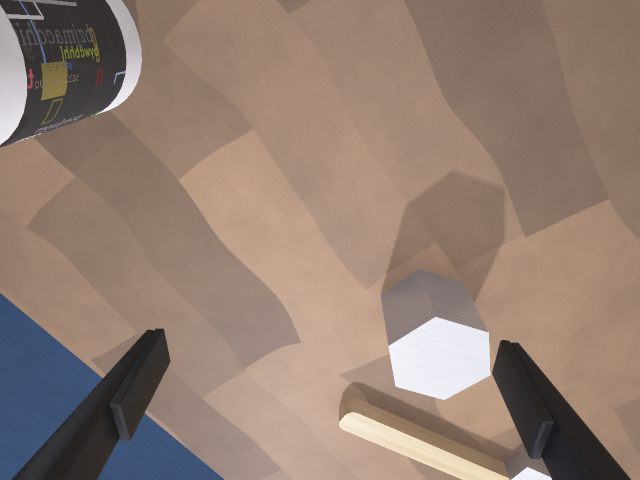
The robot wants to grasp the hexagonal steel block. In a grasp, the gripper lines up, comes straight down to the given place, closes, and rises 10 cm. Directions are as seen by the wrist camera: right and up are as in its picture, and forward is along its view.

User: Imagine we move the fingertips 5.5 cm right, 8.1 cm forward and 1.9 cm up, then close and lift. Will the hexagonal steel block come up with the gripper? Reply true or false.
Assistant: false

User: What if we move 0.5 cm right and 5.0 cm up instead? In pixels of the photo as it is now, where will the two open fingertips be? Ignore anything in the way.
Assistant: [185, 172] and [512, 179]

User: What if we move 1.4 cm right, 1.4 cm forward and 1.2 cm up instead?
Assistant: [228, 295] and [520, 304]
